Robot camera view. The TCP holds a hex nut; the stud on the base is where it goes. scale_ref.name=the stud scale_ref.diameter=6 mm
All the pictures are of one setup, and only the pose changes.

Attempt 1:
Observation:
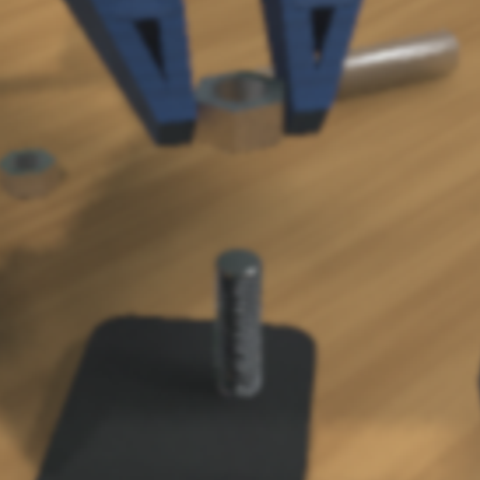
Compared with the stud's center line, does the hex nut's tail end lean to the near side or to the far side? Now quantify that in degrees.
0°
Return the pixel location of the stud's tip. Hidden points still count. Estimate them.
[238, 260]
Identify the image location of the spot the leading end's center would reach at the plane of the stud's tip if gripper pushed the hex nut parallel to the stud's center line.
[240, 260]

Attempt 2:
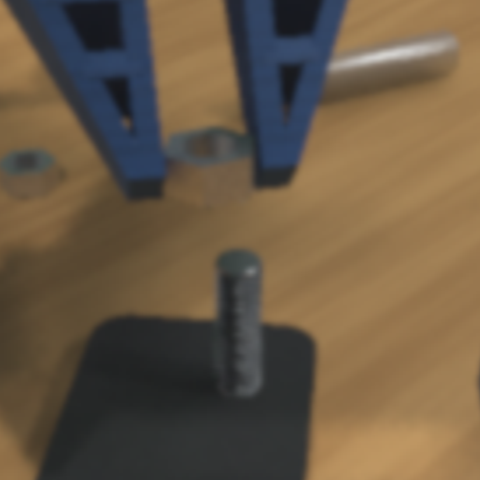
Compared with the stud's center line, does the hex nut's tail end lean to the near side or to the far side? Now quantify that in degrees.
far side, 3°
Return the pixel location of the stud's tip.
[238, 260]
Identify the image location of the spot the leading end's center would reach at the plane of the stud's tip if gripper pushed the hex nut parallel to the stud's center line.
[212, 275]

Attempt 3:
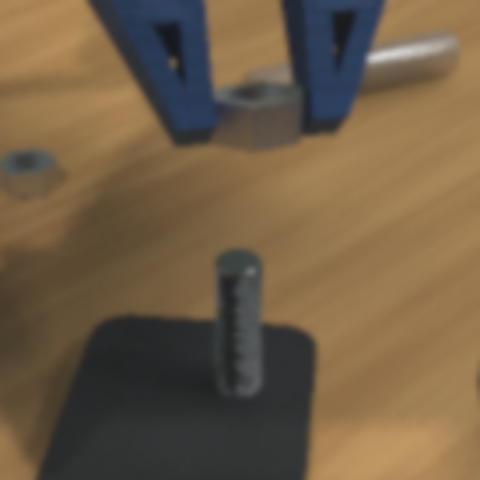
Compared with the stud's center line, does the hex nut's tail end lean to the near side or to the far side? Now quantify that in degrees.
far side, 10°
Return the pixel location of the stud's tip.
[238, 260]
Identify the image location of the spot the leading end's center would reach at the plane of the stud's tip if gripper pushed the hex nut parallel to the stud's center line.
[257, 262]

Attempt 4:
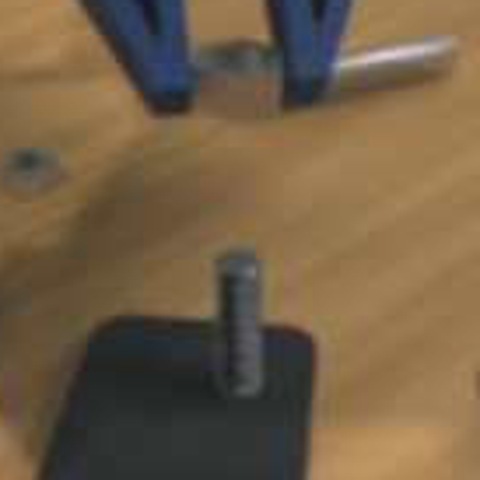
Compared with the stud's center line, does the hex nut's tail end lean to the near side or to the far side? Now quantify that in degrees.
0°
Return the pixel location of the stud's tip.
[238, 260]
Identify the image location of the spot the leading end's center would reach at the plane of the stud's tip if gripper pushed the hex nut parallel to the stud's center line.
[238, 260]
